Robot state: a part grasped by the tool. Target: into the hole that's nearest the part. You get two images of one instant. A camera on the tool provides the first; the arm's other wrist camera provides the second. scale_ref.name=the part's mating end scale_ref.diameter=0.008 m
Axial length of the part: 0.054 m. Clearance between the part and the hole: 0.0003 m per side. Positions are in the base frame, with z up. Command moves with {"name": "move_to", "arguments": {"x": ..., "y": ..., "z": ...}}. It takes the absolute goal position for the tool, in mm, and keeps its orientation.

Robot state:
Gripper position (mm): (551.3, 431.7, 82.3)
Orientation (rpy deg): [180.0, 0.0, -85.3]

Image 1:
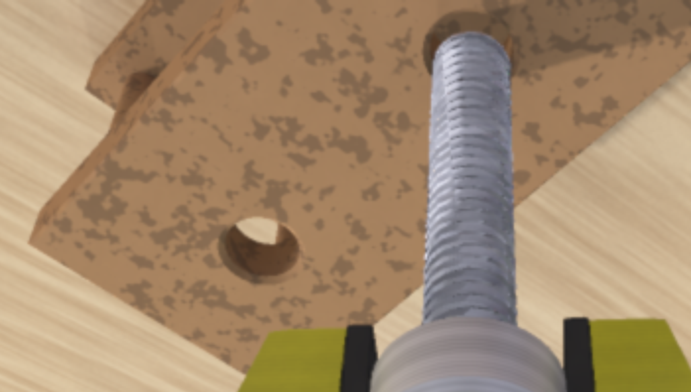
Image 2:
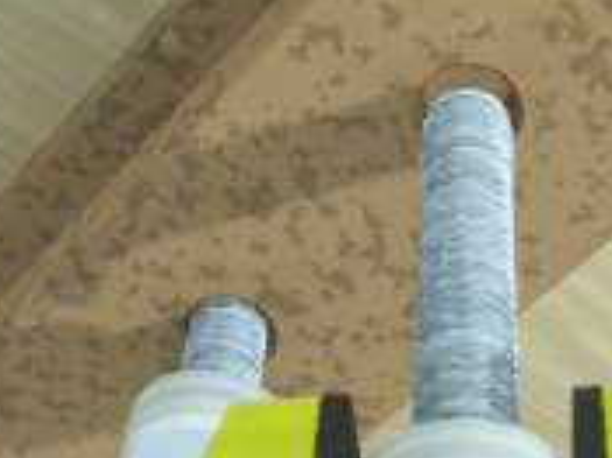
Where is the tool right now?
(551.3, 431.7, 82.3)
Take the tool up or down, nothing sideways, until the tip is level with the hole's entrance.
{"name": "move_to", "arguments": {"x": 551.3, "y": 431.7, "z": 80.3}}
